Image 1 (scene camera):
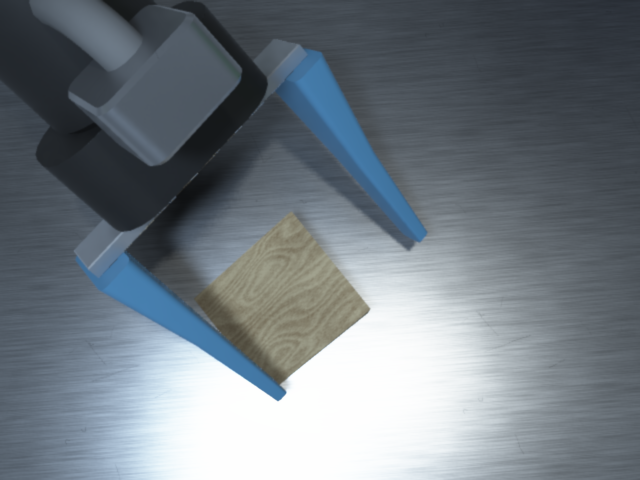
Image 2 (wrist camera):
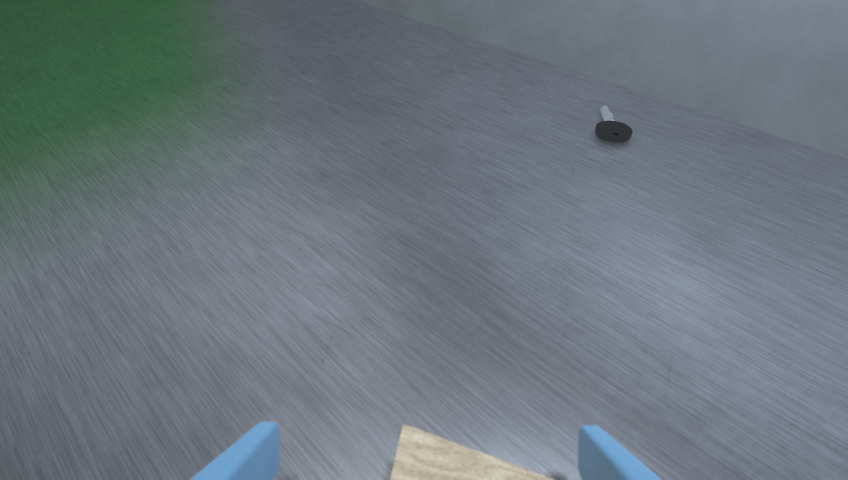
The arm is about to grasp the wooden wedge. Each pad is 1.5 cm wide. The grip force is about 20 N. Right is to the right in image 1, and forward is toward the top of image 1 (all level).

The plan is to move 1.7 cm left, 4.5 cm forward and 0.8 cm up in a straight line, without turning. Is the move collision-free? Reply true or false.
true
